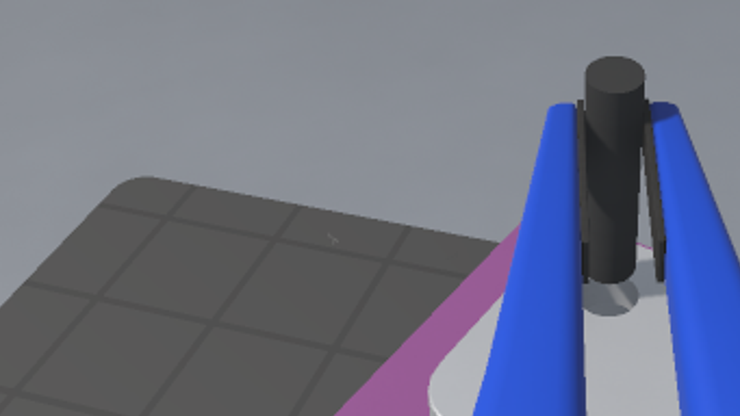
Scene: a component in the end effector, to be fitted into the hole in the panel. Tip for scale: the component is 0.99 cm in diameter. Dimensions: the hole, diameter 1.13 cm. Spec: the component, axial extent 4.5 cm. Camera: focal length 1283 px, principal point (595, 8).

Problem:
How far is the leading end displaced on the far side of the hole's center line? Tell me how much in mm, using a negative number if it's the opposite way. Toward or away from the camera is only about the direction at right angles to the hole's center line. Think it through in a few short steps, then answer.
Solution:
Leading end at (609, 264), hole at (608, 294)
Gap along the axis ≈ 4.9 mm
Pushed straight in, it lands at (608, 284)
Its miss has a component of 10.8 px away from the camera
Scale that way ≈ 3.76 px/mm
Offset = 10.8 / 3.76 = 2.9 mm
Answer: 2.9

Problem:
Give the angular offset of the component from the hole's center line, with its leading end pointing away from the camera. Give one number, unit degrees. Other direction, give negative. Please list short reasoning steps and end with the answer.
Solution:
If it were straight, the component would be seen about 48° from end-on
It's seen about 43° from end-on
Its top leans 48 - 43 = 5° towards the camera, so its leading end points away from the camera
Answer: 5
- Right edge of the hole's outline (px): (638, 295)
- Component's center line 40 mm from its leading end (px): (614, 95)
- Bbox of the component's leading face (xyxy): [582, 244, 635, 284]
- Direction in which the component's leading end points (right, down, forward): [-0.02, 0.81, 0.58]
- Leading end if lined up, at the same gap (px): (608, 274)
